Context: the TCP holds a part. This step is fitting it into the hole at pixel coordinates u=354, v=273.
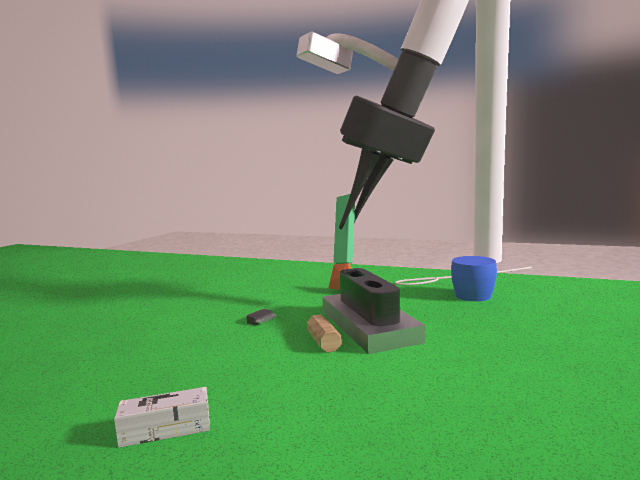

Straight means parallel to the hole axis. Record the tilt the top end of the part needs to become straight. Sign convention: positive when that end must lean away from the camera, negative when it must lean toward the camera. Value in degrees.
-19°

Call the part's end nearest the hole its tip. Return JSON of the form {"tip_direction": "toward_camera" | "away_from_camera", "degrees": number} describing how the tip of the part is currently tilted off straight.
{"tip_direction": "toward_camera", "degrees": 19}

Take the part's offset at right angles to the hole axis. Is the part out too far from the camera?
Yes

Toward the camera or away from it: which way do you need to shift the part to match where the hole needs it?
Toward

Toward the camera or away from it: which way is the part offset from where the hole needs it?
Away

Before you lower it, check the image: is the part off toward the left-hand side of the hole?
Yes

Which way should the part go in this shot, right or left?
It should go right.

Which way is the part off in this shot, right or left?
It's off to the left.

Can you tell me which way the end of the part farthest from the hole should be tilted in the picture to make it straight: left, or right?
Left
